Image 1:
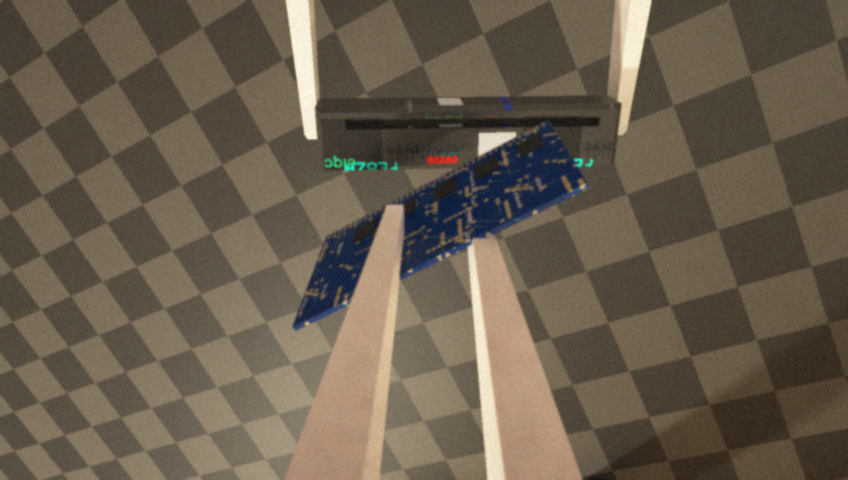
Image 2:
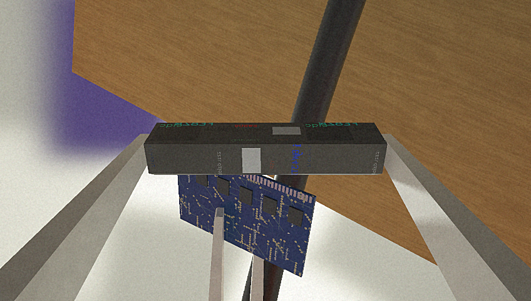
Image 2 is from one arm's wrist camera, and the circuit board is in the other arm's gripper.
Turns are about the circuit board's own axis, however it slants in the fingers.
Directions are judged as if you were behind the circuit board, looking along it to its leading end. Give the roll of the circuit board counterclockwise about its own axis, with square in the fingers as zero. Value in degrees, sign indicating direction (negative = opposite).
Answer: 30

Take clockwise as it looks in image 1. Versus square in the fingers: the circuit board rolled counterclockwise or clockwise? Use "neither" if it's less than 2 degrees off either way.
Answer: counterclockwise

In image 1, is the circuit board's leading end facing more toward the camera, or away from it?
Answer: away
